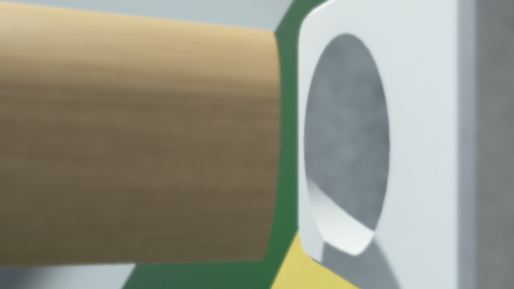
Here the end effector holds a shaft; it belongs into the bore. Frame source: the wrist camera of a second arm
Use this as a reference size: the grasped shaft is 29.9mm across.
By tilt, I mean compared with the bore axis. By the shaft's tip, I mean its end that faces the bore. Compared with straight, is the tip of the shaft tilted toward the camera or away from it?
The tip is tilted 8° toward the camera.

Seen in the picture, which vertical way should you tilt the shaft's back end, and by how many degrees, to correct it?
Down, 3°
